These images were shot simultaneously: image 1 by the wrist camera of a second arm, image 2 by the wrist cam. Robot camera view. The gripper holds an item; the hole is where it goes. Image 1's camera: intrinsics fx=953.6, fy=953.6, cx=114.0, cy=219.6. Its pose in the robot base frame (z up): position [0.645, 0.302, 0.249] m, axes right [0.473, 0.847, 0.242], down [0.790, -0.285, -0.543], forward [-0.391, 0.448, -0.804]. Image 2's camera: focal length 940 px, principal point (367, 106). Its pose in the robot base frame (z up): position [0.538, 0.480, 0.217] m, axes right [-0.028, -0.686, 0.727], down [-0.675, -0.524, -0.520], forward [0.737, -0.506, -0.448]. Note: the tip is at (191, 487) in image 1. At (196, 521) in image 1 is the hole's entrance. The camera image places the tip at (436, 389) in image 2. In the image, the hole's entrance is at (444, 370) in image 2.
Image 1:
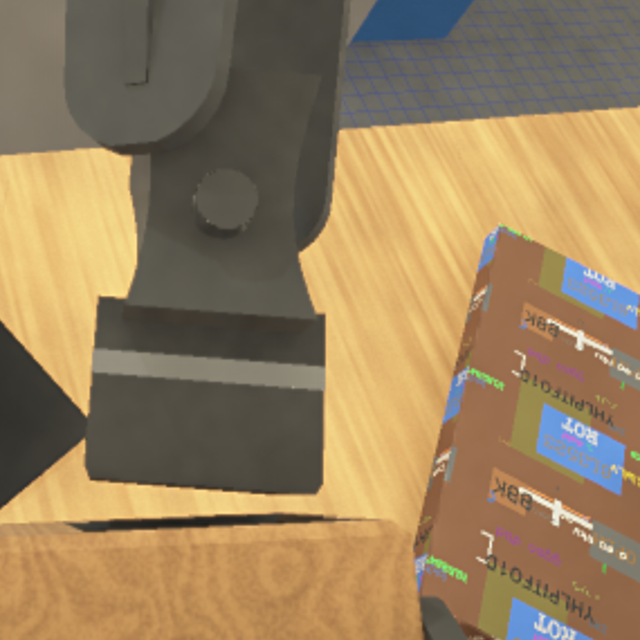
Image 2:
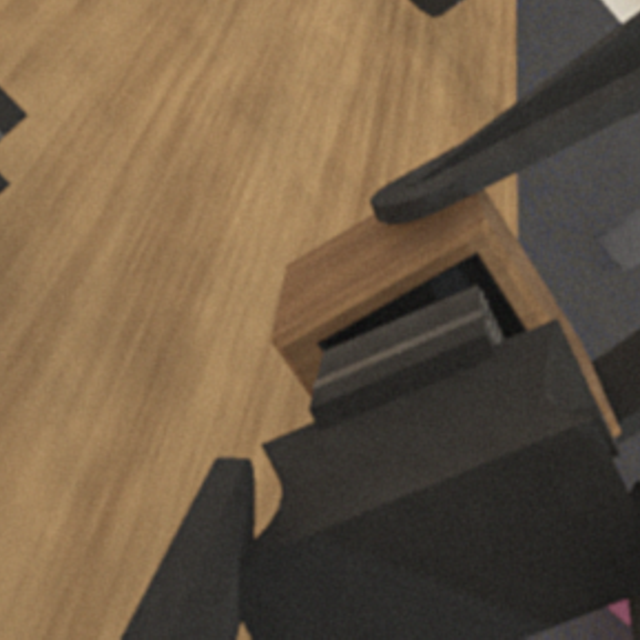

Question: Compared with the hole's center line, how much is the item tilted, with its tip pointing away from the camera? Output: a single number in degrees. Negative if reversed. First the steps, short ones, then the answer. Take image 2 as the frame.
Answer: Tip at (436, 389)
50 mm back along its center line: (439, 567)
If it were straight, that would be at (461, 601)
The difference has a component of 34.5 px nearer to the camera
At about 6.68 px/mm, that's 34.5 / 6.68 = 5.2 mm
Its tail end leans asin(5.2 / 50) = 6° that way, so its tip points further from the camera
=> +6

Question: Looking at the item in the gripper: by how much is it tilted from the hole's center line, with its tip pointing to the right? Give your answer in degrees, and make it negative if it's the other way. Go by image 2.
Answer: +3

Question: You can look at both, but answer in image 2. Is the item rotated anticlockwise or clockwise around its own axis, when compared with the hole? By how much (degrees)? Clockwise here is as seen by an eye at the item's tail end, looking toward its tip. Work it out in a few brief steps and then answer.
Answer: Across its tip, its midline runs from (364, 419) to (509, 358)
Matched to the hole, that would run from (368, 426) to (505, 350)
So it's rolled about 6° clockwise
=> 6° clockwise

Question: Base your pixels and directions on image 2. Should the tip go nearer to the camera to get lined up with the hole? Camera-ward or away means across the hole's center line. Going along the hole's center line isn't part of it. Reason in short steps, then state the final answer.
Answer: Image 2: tip at (436, 389), hole at (444, 370)
Image 1: tip at (191, 487), hole at (196, 521)
Let g be the gap along the axis, d the offset away from image 2's camera, and s the offset to the right in image 2
s ≈ -1.9 mm
In image 2 it looks 3.0 mm out along the axis: 0.5 g + 0.86 d + 0.01 s = 3.0
In image 1 it looks 4.6 mm out along the axis: 1.0 g + 0.01 d - 0.04 s = 4.6
Solving: g = 4.5 mm, d = 0.9 mm
=> Yes

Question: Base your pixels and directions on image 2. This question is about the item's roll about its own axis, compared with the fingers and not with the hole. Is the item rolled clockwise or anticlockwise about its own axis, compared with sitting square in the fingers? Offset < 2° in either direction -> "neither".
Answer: Anticlockwise

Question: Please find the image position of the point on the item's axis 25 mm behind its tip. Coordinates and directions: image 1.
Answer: (200, 311)

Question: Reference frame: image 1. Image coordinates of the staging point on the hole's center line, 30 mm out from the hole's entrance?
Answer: (184, 304)

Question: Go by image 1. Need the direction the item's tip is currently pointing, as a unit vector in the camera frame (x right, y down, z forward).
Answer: [-0.08, 0.96, -0.28]

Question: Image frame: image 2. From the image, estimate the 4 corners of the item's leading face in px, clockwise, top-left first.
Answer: (329, 350), (475, 287), (542, 427), (398, 486)

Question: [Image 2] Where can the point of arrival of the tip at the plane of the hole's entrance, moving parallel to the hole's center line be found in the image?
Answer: (434, 375)

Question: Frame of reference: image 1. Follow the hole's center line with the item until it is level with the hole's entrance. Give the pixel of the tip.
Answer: (193, 521)
